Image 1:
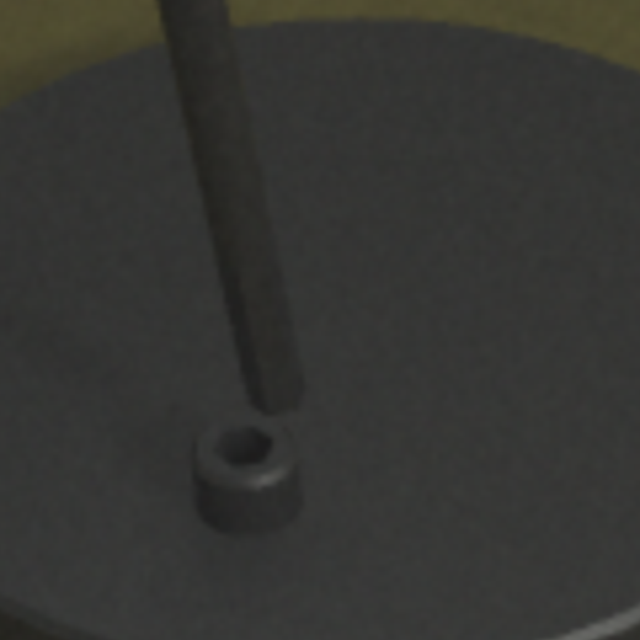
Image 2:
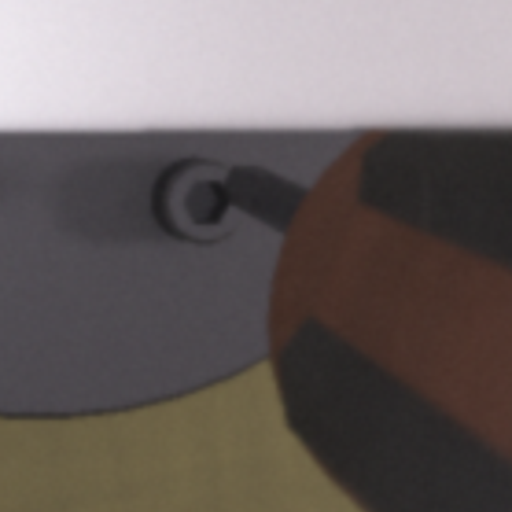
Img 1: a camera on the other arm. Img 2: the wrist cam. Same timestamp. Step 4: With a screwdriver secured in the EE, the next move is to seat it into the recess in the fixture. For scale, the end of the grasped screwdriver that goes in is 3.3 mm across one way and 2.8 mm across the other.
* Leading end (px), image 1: (278, 400)
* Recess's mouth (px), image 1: (244, 446)
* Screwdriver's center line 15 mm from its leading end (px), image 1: (226, 162)
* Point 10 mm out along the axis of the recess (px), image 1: (228, 299)
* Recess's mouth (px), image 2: (207, 202)
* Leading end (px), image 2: (244, 184)
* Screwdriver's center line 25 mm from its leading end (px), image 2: (330, 229)
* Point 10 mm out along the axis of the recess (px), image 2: (247, 209)
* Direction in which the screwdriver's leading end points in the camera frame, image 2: [-0.38, -0.06, 0.92]
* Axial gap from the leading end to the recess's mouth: 3.4 mm
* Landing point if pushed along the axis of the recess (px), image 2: (230, 182)
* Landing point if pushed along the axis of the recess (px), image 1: (282, 448)
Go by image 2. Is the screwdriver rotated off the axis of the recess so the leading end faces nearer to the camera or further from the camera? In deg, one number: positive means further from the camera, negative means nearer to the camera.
4
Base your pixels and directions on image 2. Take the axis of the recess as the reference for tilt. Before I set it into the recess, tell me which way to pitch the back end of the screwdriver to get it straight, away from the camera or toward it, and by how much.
Away from the camera by 4°
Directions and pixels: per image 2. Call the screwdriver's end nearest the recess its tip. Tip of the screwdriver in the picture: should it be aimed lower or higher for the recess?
lower
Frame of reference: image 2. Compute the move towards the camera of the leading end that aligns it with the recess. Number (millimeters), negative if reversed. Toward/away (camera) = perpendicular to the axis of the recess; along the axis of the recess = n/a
1.4
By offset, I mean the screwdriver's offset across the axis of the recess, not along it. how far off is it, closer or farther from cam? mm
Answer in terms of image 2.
farther, 1.4 mm
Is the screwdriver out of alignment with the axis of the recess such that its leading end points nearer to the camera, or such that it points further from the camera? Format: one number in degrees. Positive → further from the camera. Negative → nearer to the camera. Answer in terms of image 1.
-1
